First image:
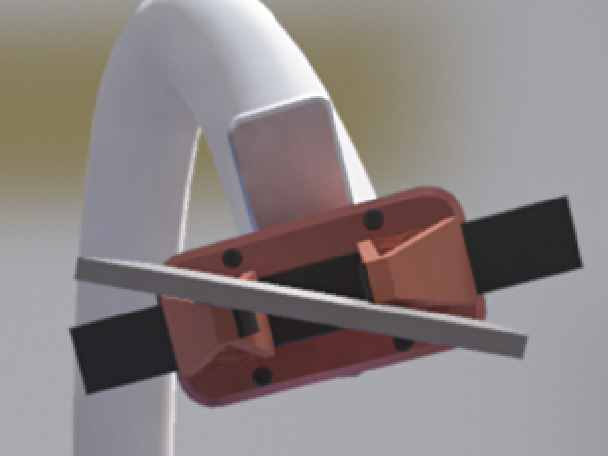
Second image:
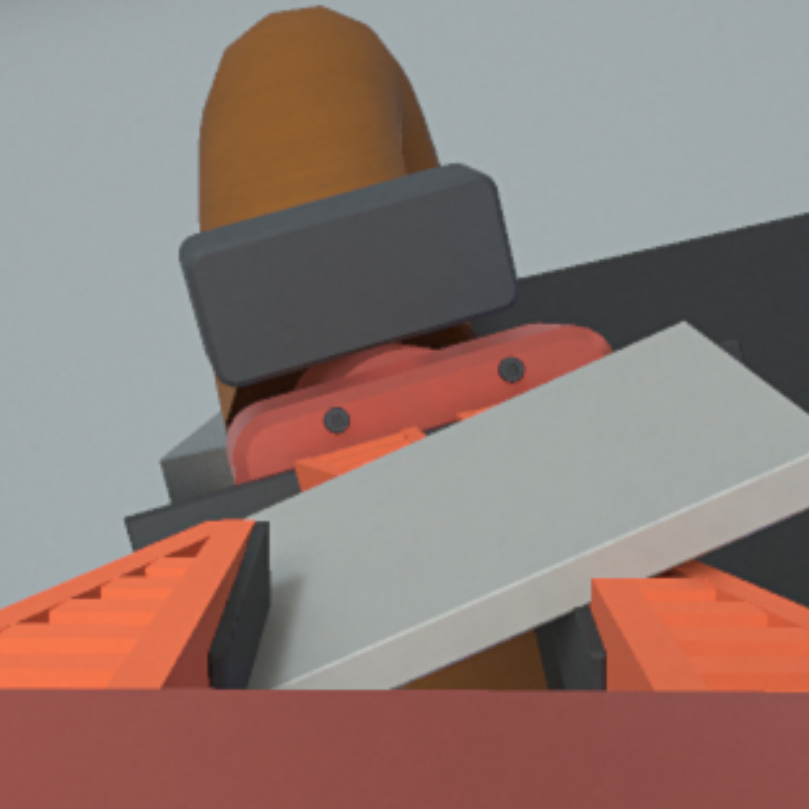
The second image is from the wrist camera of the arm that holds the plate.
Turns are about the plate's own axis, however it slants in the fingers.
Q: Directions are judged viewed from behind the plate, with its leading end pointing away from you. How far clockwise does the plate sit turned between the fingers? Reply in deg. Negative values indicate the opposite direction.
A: -25
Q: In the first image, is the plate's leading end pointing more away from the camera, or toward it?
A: Toward
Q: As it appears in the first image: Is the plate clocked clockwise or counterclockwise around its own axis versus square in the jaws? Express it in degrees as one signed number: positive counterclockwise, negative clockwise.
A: -25
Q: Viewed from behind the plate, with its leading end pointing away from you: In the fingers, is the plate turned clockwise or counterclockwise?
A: Counterclockwise
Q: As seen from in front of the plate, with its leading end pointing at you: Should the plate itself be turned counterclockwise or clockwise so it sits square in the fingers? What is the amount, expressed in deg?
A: 25° counterclockwise
